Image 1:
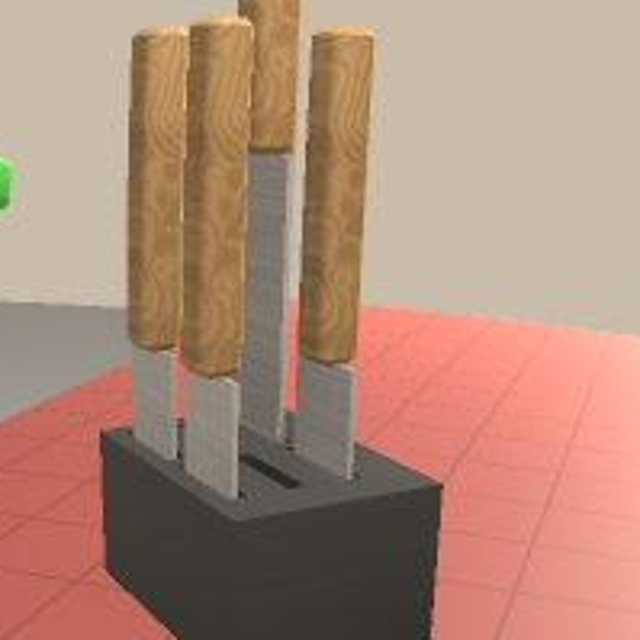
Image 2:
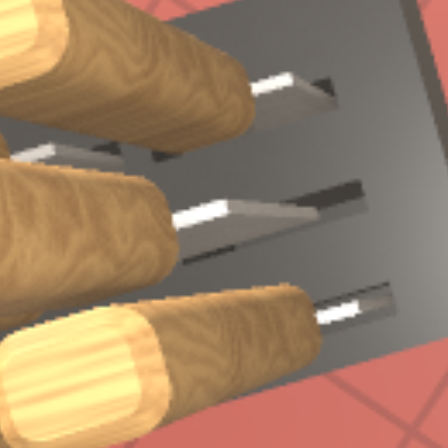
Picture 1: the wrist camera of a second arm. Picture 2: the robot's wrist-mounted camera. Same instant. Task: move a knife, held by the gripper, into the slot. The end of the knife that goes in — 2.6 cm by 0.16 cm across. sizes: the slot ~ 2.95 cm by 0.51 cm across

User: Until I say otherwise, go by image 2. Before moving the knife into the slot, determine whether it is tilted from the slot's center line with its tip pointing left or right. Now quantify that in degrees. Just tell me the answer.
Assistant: 0°
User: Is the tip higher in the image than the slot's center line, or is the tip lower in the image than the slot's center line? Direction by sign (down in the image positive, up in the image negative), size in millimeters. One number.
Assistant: 2.6
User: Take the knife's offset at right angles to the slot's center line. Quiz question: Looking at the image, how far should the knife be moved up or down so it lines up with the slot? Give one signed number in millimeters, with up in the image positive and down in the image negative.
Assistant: +2.6 mm
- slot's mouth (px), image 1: (267, 470)
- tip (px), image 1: (256, 424)
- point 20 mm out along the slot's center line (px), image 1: (269, 393)
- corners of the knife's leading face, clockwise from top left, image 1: (235, 414), (237, 413), (278, 434), (276, 435)
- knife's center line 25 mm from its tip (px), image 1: (258, 325)
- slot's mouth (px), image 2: (271, 222)
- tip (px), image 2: (240, 239)
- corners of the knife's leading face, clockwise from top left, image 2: (169, 257), (309, 216), (311, 221), (171, 262)
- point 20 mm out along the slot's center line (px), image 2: (243, 220)
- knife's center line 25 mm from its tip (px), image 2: (200, 239)
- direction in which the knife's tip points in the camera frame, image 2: [0.03, 0.02, 1.00]
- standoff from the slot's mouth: 11.7 mm
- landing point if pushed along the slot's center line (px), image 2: (257, 239)
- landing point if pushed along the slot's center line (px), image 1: (255, 468)
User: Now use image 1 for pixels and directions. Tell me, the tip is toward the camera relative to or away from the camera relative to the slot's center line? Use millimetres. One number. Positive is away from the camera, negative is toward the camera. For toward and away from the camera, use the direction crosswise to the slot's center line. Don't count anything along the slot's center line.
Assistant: 1.6
